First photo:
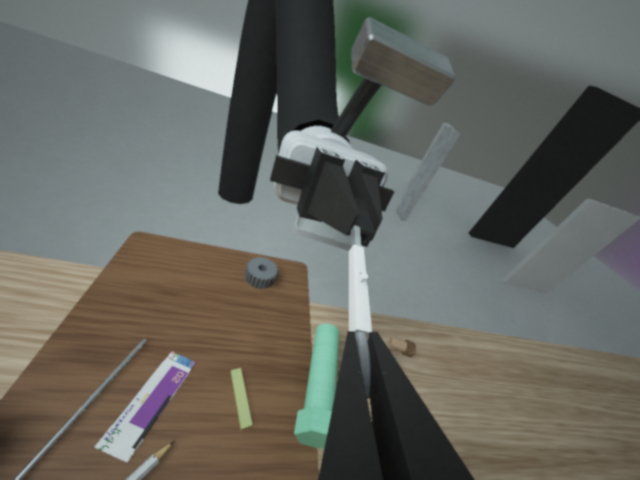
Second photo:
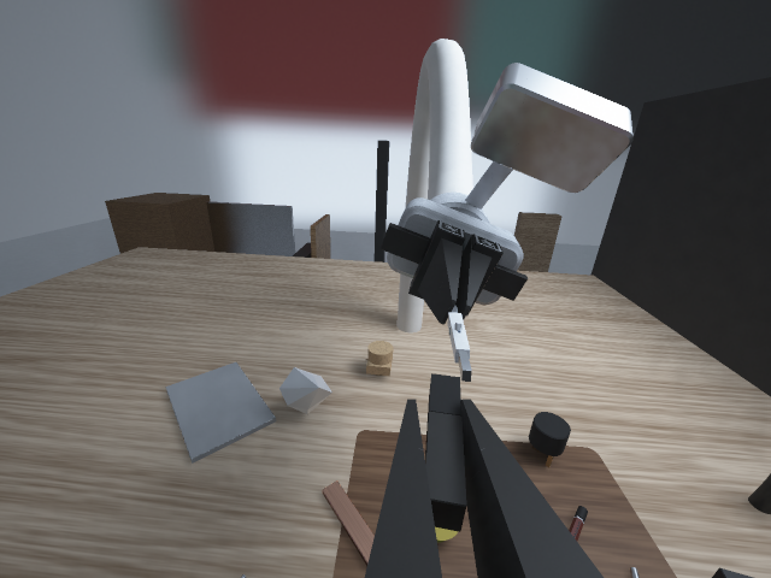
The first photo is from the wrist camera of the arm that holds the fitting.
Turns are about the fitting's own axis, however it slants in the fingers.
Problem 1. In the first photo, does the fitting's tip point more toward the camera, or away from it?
away
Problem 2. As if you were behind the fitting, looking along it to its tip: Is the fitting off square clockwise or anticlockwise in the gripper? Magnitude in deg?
20° clockwise
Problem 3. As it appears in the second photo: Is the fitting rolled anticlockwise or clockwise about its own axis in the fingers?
anticlockwise
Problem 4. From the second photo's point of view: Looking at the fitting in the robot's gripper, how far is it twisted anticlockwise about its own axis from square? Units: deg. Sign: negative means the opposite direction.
20
